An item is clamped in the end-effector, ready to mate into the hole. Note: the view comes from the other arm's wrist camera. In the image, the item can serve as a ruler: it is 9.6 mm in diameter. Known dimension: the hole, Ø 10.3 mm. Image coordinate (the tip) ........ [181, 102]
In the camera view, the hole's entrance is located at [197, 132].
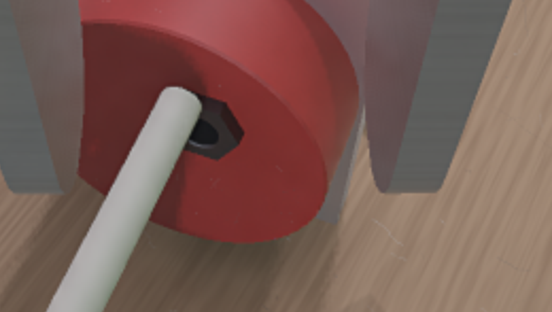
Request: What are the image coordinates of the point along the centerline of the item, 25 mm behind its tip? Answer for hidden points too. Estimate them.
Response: [136, 190]
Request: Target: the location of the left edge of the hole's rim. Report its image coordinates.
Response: [178, 121]
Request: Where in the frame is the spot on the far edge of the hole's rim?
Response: [191, 142]
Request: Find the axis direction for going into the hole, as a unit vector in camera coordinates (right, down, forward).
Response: [0.37, -0.73, 0.58]
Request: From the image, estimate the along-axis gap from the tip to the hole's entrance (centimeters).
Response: 0.29
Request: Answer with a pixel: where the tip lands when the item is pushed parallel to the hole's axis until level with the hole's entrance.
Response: [186, 92]
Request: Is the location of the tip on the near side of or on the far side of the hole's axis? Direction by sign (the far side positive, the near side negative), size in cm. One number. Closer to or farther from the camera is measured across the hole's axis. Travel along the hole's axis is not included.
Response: -1.16
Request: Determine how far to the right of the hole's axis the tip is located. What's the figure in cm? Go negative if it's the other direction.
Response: -0.64
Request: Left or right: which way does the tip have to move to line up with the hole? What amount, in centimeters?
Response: 0.64 cm right
